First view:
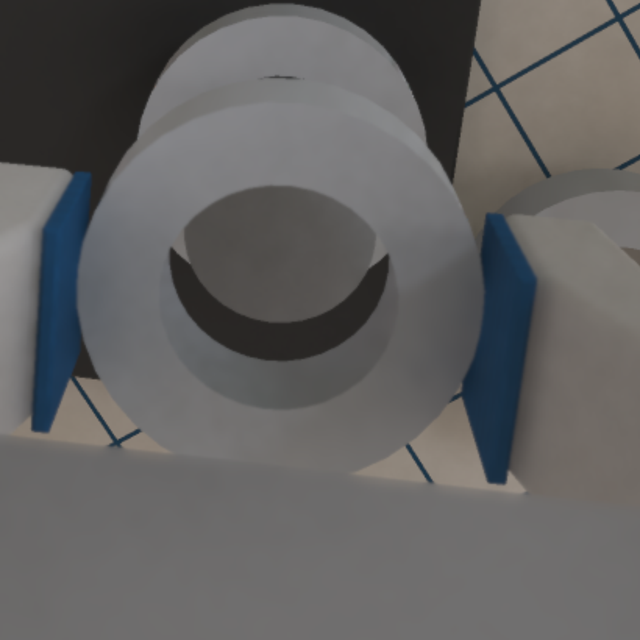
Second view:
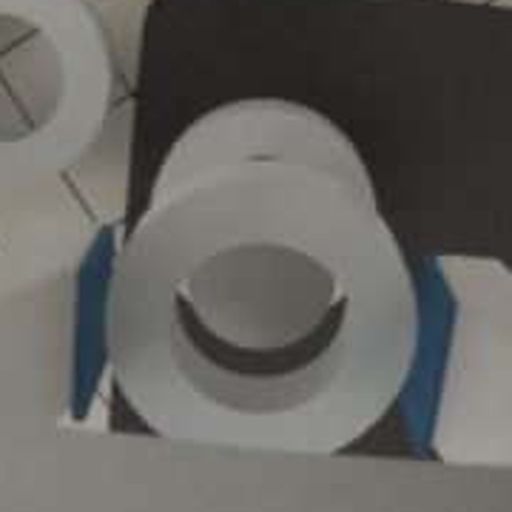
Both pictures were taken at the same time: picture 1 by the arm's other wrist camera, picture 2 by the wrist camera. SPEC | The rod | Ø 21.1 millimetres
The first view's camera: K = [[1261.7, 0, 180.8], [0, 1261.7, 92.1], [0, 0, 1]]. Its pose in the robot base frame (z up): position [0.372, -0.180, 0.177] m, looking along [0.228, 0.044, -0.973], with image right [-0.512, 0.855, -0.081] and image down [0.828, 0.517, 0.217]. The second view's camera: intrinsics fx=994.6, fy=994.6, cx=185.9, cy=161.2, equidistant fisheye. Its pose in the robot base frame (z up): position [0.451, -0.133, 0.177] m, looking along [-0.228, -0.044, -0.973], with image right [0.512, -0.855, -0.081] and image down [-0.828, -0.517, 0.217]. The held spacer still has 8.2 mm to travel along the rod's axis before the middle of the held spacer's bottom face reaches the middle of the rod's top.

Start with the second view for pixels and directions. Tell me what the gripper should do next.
It's lined up and straight, so push it straight on.
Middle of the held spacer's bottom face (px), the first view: (278, 259)
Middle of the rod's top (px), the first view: (279, 232)
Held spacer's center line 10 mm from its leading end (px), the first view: (277, 295)
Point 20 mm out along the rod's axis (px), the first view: (278, 301)
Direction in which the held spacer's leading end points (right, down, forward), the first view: [0.08, -0.22, 0.97]
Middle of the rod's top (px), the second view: (261, 280)
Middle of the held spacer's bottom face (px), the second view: (261, 300)
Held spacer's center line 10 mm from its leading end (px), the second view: (260, 328)
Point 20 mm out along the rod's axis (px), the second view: (260, 334)
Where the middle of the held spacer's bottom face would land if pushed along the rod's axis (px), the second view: (261, 279)
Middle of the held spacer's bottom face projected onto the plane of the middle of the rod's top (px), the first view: (278, 233)
